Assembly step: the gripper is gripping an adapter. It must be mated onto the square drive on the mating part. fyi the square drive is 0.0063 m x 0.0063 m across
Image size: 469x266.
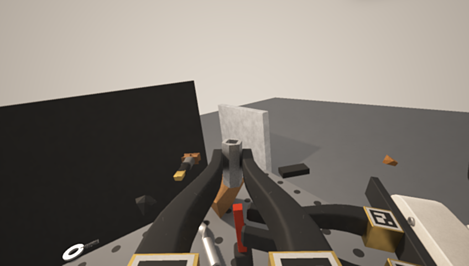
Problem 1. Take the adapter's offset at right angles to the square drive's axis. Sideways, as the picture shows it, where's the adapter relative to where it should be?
Too far left
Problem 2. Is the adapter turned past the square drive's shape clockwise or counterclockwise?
clockwise
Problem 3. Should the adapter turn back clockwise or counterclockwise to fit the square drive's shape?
counterclockwise
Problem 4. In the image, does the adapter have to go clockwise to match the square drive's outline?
No.
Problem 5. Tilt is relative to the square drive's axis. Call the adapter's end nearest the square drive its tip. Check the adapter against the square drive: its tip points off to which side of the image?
Left
